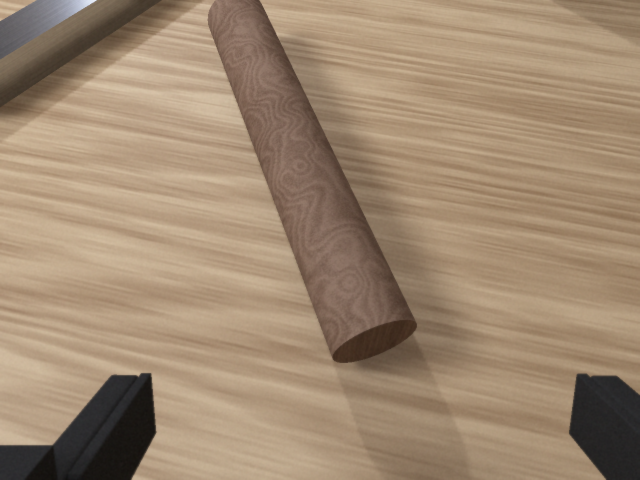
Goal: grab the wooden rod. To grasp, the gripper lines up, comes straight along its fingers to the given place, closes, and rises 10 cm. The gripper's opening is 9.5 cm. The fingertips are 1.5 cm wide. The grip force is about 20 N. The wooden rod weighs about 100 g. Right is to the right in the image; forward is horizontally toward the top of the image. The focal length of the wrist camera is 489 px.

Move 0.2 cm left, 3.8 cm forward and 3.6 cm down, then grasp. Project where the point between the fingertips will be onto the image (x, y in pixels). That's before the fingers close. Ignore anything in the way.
(342, 313)

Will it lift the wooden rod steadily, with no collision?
No.
